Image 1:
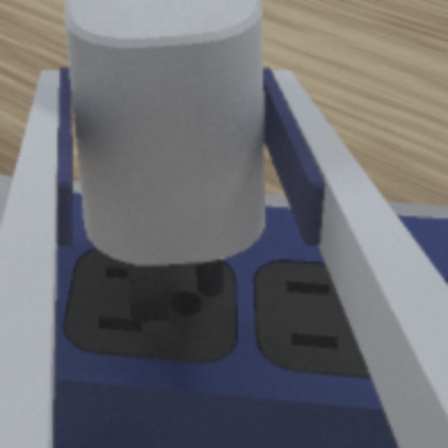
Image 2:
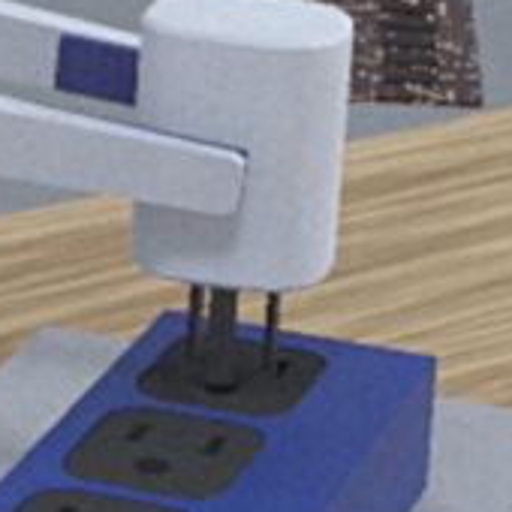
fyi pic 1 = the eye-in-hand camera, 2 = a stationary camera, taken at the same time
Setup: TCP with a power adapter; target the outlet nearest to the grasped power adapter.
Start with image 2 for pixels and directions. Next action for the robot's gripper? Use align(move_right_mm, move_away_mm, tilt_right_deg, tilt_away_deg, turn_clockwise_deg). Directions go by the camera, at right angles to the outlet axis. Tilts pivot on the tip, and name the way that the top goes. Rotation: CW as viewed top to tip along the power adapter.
align(1.2, 4.1, -1, -4, 8)
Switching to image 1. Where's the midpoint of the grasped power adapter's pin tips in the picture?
(176, 291)
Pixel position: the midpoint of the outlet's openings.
(152, 300)
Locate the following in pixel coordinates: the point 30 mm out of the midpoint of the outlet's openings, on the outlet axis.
(155, 157)
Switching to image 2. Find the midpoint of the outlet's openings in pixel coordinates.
(232, 373)
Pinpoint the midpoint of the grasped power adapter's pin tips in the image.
(225, 370)
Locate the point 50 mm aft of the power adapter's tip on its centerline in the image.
(245, 66)
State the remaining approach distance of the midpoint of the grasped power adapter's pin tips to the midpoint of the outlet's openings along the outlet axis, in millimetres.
2.4 mm
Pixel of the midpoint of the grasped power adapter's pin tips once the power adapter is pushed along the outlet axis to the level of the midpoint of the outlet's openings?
(224, 383)
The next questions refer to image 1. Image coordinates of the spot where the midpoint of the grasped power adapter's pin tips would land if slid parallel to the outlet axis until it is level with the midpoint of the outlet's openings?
(176, 302)
